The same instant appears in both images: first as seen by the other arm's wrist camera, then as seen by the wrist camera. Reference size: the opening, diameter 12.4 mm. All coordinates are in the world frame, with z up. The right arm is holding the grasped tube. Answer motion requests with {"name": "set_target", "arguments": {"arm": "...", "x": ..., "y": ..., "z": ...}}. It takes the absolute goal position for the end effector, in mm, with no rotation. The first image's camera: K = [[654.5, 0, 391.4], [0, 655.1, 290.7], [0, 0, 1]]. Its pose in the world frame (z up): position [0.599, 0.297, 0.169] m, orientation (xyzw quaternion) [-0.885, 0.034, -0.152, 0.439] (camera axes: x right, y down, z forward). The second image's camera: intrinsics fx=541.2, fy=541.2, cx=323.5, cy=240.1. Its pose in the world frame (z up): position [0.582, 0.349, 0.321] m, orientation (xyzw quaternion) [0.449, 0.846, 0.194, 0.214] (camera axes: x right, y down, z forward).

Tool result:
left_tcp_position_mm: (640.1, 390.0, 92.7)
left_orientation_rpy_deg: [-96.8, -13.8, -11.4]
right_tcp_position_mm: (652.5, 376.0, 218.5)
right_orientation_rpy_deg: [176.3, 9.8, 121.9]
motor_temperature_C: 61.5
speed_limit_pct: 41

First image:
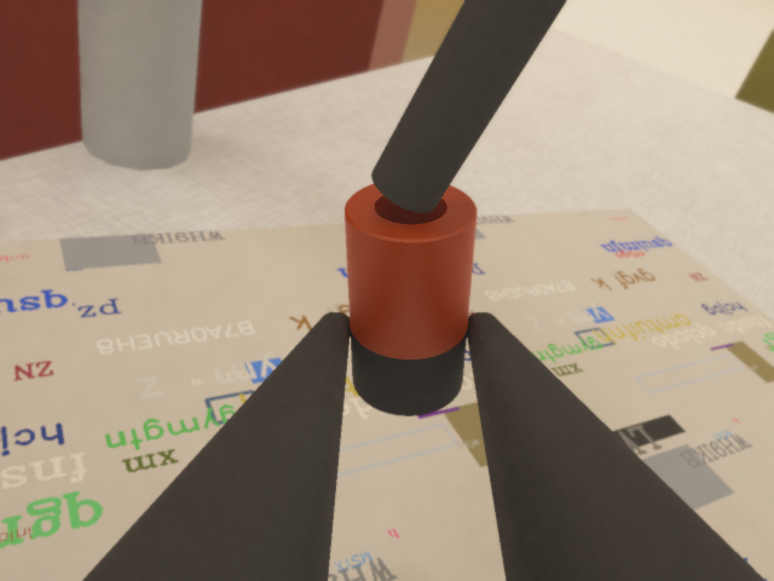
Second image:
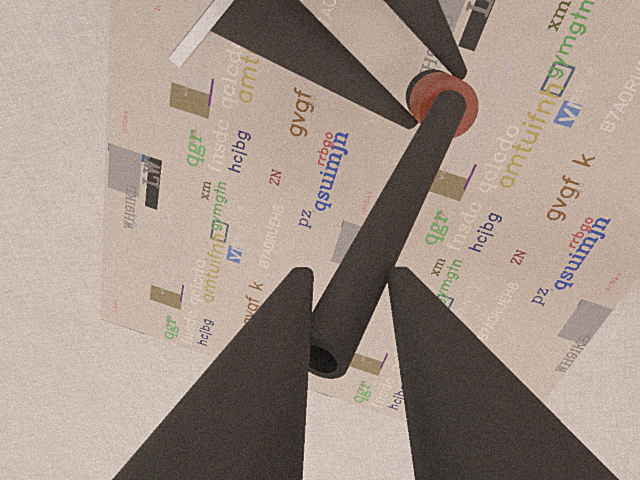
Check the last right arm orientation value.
[176.3, 9.8, 121.9]
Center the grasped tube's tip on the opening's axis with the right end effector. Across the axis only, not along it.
{"name": "set_target", "arguments": {"arm": "right", "x": 653.9, "y": 377.4, "z": 218.8}}
